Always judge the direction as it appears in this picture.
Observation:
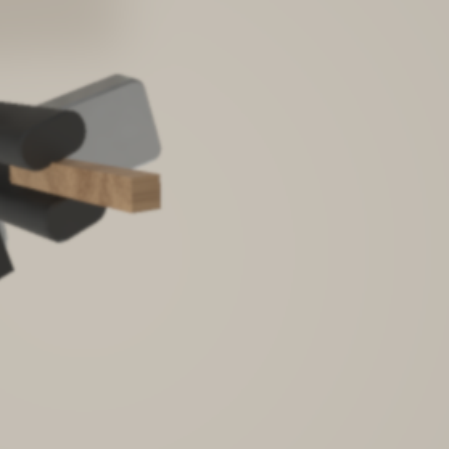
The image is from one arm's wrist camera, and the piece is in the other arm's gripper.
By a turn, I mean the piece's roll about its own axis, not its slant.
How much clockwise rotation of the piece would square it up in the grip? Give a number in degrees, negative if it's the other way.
-19
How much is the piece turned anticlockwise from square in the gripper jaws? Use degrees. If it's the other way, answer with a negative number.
-19
